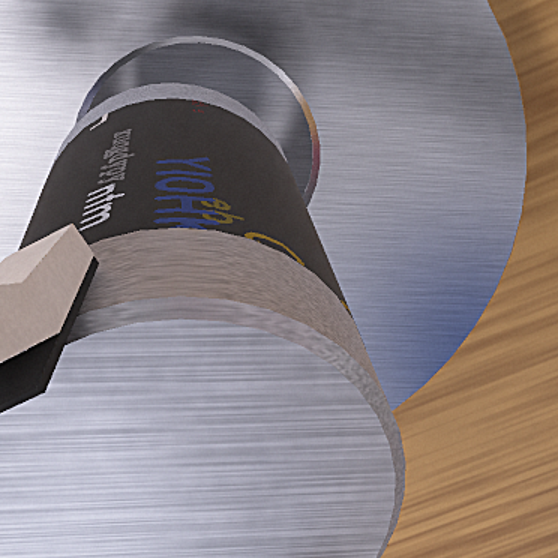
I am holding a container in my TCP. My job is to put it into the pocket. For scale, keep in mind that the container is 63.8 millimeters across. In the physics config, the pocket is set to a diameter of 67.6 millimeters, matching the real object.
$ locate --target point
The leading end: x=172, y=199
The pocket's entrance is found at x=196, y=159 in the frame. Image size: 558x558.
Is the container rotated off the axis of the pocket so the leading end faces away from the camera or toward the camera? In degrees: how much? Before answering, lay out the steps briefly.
If it were straight, the container would be seen about 23° from end-on
It's seen about 22° from end-on
Its rear end leans 23 - 22 = 1° toward the camera, so its leading end points away from the camera
Answer: Away, 1 degree
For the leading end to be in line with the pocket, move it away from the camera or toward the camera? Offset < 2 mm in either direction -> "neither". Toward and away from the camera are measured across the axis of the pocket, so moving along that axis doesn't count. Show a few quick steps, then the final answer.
Leading end at x=172, y=199, pocket at x=196, y=159
Gap along the axis ≈ 22.6 mm
Pushed straight in, it lands at x=178, y=169
Its miss has a component of 12.5 px away from the camera
Scale that way ≈ 3.23 px/mm
Offset = 12.5 / 3.23 = 3.9 mm
Answer: Toward
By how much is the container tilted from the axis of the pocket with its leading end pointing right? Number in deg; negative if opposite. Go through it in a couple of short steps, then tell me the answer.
Leading end at x=172, y=199
50 mm back along its center line: x=174, y=287
If it were straight, that would be at x=154, y=292
The difference has a component of 18.6 px right
At about 4.84 px/mm, that's 18.6 / 4.84 = 3.8 mm
Its rear end leans asin(3.8 / 50) = 4° that way, so its leading end points left
Answer: -4
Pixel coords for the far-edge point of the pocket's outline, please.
x=179, y=262
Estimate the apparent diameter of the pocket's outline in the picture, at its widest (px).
234 px
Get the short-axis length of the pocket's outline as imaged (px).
218 px
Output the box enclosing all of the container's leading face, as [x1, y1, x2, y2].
[57, 89, 283, 298]
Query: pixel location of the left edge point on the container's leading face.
x=57, y=183
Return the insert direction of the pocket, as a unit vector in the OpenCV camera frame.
[-0.04, -0.39, 0.92]
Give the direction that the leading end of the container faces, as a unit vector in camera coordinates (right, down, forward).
[-0.12, -0.37, 0.92]
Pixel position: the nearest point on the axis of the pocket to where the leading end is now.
x=192, y=189
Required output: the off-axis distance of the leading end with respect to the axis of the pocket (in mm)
6.1 mm
